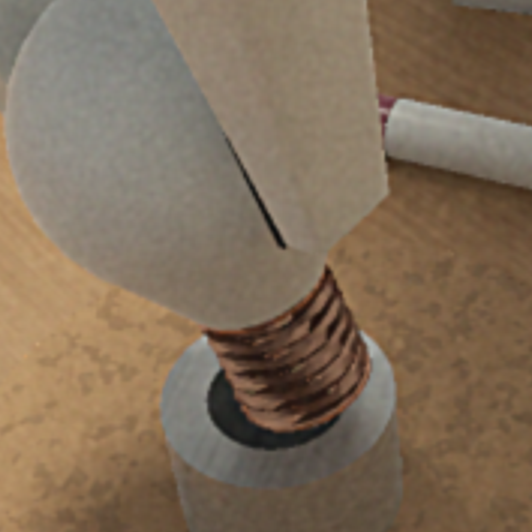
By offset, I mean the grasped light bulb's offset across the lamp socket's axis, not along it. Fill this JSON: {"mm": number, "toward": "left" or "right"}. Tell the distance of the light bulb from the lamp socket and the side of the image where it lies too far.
{"mm": 4, "toward": "right"}
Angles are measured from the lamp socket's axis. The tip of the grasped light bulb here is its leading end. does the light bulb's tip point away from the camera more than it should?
no
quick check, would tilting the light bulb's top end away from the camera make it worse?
yes
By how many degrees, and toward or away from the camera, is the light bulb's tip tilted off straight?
9 degrees, toward the camera.
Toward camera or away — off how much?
3 mm toward the camera.
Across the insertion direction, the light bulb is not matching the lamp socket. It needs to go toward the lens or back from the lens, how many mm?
Back from the lens, 3 mm.
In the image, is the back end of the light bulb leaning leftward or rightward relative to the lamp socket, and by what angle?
Leftward, 15°
